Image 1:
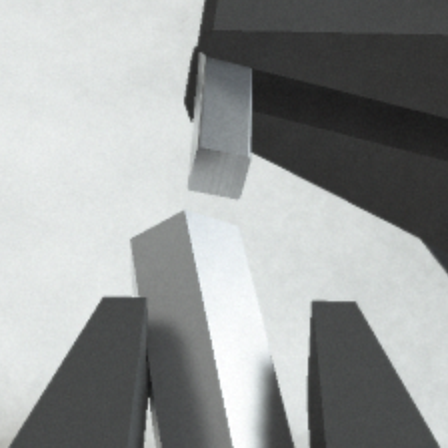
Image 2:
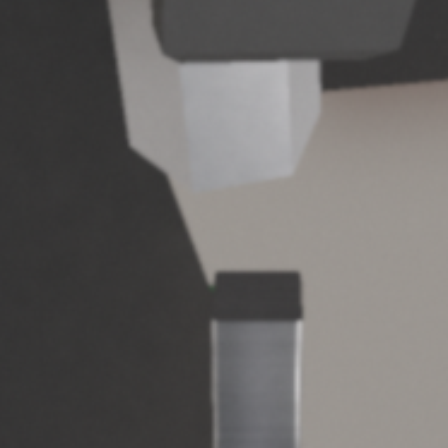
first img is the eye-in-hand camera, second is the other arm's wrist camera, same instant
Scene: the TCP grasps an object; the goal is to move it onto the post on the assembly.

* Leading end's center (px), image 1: (184, 252)
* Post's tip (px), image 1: (218, 173)
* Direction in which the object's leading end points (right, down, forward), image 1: [-0.17, -0.54, 0.82]
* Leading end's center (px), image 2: (226, 131)
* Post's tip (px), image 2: (257, 295)
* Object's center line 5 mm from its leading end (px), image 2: (221, 75)
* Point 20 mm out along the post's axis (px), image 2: (257, 40)
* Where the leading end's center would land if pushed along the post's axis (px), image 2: (228, 272)
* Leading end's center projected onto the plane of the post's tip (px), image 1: (190, 183)
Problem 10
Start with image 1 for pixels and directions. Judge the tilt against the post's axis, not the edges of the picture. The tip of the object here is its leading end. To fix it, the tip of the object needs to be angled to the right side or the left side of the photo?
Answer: It needs to be angled to the right side.
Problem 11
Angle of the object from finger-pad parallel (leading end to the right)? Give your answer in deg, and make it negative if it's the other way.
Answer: -11
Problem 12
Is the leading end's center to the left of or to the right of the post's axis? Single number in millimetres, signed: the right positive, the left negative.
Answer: -3
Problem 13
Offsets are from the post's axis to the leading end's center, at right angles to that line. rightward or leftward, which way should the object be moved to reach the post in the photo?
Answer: rightward
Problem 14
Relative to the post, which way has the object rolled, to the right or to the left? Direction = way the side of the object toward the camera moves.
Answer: Left
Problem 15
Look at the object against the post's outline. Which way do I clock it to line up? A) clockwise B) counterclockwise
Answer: A
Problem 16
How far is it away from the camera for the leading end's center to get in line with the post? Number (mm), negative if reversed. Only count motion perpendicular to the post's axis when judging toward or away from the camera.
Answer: -2
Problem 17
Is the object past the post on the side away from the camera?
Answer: Yes
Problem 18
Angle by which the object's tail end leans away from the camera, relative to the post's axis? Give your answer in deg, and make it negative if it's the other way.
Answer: +5
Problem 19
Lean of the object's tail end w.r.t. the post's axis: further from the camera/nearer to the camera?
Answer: Further
